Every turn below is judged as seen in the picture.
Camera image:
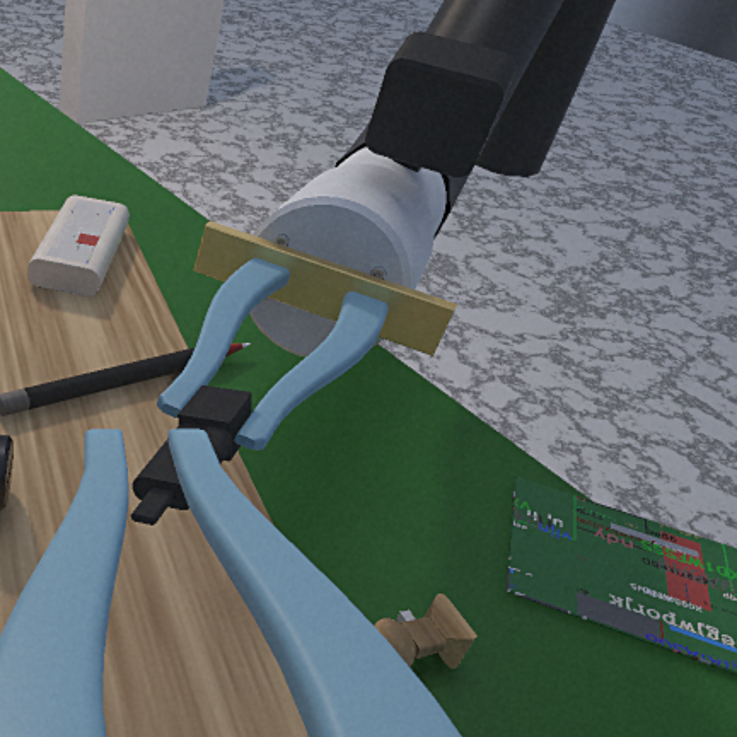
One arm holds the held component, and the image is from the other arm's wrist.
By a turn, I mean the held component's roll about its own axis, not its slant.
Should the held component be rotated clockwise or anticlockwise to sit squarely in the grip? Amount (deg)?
clockwise, 16 degrees
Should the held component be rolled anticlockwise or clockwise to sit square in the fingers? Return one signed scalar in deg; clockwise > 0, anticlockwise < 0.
16
